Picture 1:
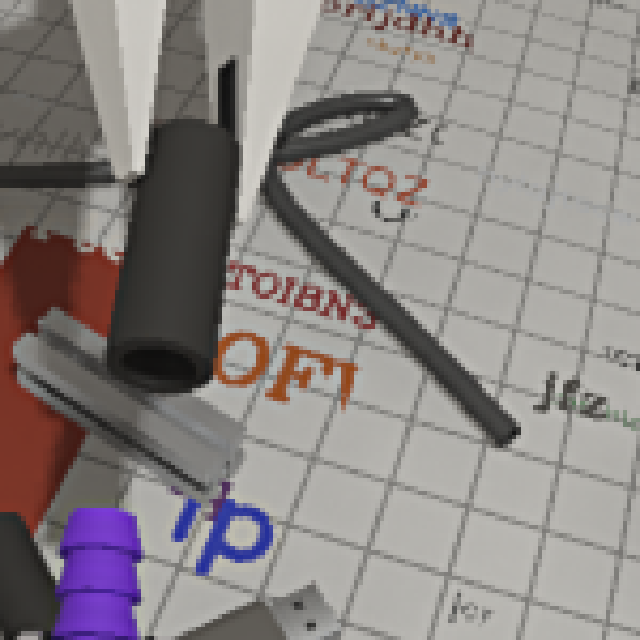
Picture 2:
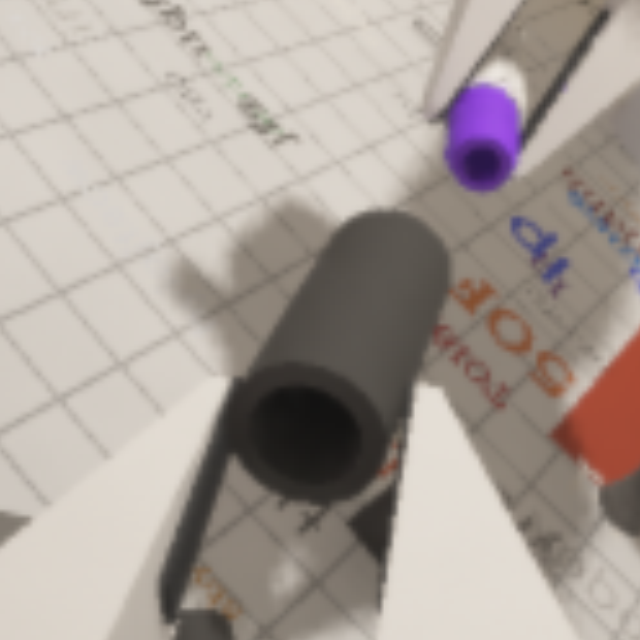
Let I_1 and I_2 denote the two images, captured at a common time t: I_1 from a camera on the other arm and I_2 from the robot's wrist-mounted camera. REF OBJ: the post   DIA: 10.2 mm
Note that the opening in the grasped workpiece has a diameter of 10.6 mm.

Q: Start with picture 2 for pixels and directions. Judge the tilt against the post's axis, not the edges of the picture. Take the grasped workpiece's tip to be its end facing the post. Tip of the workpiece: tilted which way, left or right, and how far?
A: 6.4° to the right
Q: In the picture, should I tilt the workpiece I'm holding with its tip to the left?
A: Yes
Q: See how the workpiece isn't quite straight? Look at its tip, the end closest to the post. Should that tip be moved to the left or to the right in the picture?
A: Left
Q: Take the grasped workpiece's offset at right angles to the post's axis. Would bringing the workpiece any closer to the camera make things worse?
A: No
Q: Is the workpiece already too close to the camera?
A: No
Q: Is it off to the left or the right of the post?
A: left
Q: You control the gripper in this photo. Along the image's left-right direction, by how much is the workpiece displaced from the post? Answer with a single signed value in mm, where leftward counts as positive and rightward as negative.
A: +10 mm
